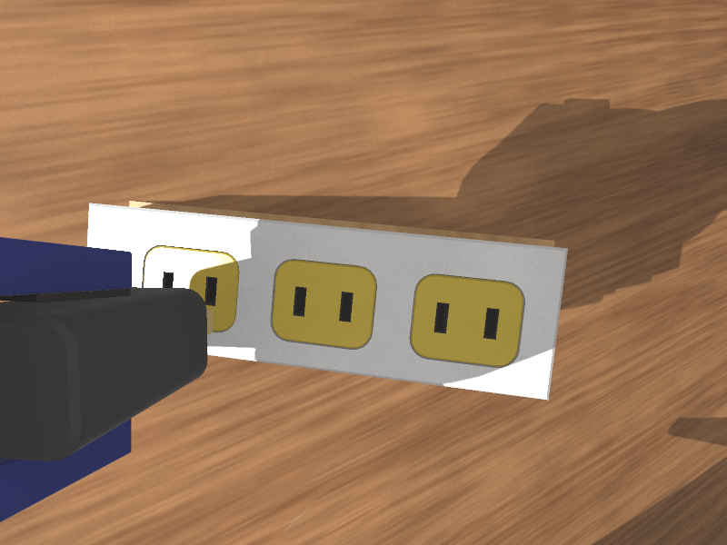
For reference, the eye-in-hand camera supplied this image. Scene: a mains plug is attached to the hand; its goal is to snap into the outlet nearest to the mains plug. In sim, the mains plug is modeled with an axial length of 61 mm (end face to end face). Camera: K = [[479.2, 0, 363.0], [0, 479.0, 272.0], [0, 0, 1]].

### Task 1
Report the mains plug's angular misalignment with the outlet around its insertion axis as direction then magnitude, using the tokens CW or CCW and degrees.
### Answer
CCW 5

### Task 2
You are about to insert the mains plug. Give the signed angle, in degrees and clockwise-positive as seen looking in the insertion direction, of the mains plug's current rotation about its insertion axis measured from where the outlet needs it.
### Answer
-5°

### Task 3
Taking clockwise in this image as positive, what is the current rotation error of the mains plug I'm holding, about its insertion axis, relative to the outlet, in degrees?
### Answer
-5°

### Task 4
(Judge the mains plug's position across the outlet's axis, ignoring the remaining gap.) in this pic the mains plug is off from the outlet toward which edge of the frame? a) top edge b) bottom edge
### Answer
b
